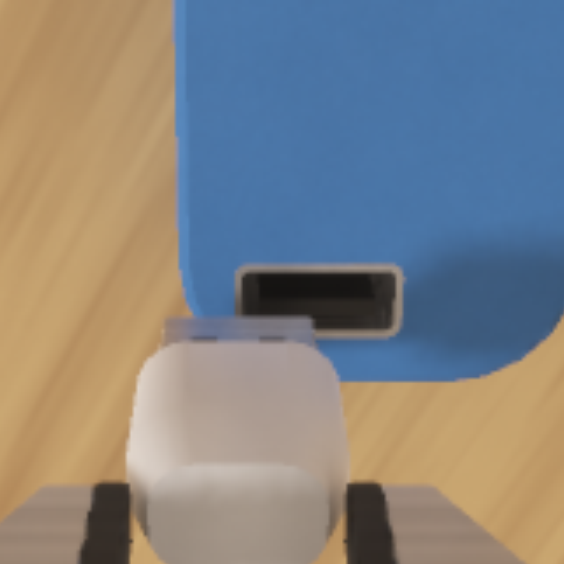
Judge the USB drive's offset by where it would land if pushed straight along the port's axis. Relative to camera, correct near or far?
Near
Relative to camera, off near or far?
Far
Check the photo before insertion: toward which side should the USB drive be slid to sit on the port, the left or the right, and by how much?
The right, 6.8 mm
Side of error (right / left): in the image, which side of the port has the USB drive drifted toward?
Left
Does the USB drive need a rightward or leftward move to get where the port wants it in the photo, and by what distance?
Rightward, 6.8 mm
